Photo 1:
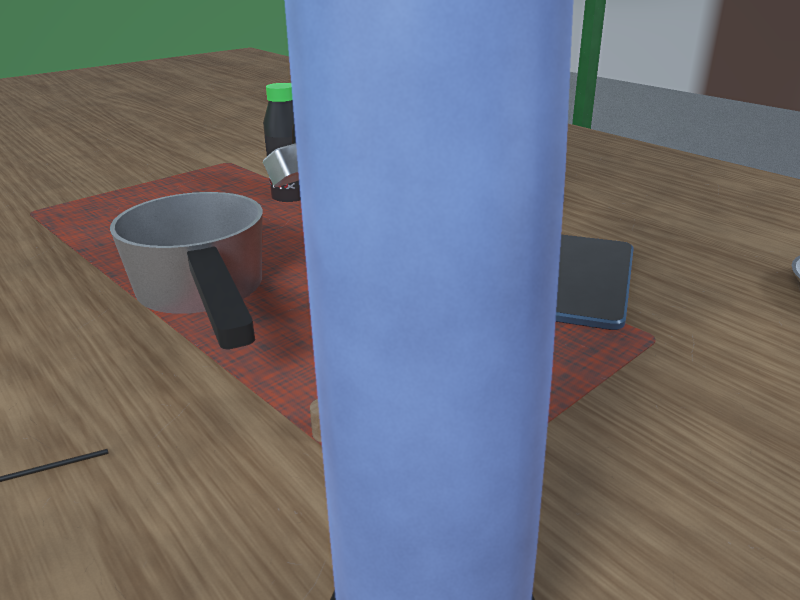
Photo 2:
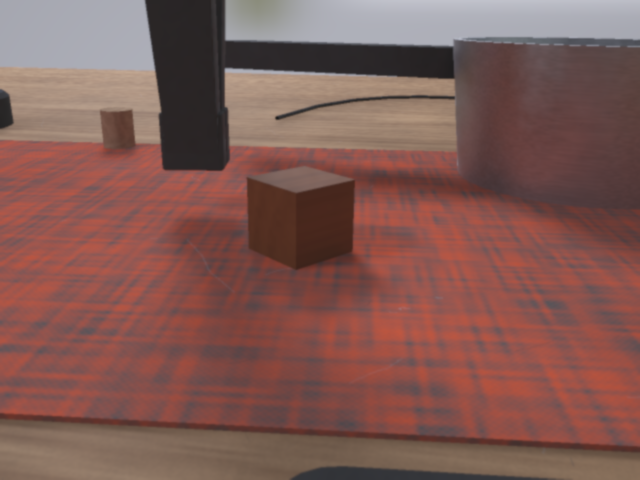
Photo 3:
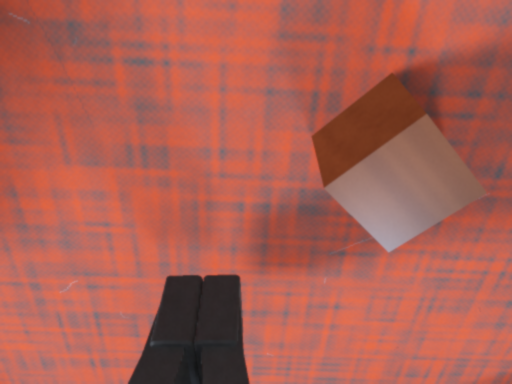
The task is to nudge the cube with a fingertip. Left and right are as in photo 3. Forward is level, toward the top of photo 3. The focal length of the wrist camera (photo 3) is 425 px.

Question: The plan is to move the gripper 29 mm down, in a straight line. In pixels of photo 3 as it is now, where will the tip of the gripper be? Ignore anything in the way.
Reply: (215, 233)

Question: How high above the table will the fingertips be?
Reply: -13 mm

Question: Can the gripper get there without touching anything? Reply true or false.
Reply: false

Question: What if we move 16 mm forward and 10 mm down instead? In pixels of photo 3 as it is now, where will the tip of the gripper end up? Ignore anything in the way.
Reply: (206, 234)
